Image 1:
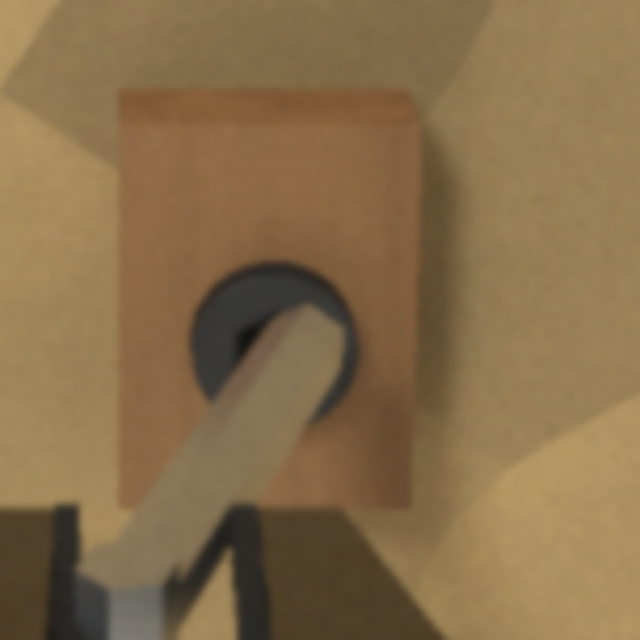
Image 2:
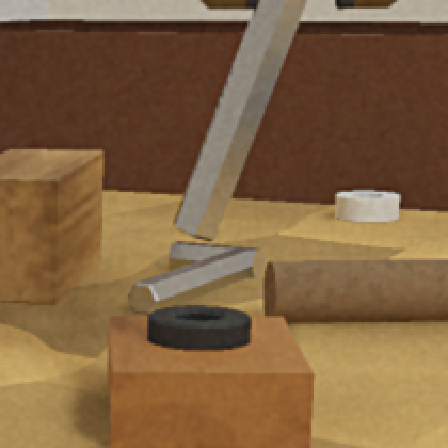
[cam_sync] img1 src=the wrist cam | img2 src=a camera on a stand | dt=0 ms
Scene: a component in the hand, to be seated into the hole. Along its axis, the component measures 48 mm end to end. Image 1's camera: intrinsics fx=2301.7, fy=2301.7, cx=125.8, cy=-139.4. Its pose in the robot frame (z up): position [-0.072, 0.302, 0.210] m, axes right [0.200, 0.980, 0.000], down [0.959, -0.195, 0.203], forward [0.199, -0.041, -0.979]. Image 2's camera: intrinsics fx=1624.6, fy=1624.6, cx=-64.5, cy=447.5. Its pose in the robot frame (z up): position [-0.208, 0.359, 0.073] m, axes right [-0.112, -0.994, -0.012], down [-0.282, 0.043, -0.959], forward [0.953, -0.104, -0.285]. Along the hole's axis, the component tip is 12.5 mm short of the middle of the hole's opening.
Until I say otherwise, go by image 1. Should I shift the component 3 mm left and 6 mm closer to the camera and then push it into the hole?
No. That move goes the wrong way. Tilt the component's back end 19 deg right and 4 deg farther from the camera, pivoting on its tip. Move the component 3 mm left and 6 mm farther from the camera. Then guide it straight in.
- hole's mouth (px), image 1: x=275, y=356
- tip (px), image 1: x=308, y=340
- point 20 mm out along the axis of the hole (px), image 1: x=292, y=463
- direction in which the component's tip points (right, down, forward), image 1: [0.32, -0.18, 0.93]
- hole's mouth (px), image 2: x=199, y=315
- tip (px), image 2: x=192, y=233
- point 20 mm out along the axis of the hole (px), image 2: x=204, y=171
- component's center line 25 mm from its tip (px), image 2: x=262, y=52
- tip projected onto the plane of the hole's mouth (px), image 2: x=189, y=325
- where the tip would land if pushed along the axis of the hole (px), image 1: x=297, y=280
